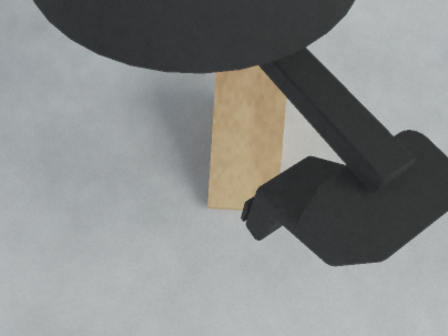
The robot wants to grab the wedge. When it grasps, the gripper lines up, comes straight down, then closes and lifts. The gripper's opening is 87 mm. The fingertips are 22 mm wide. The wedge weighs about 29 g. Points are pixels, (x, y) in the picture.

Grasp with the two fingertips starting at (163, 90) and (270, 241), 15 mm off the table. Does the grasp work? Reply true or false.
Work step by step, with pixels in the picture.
Way in: clear.
The fingers overlap it by 15 mm from their tips.
They meet a corner or a slope.
That's too steep for friction to hold.
Answer: false
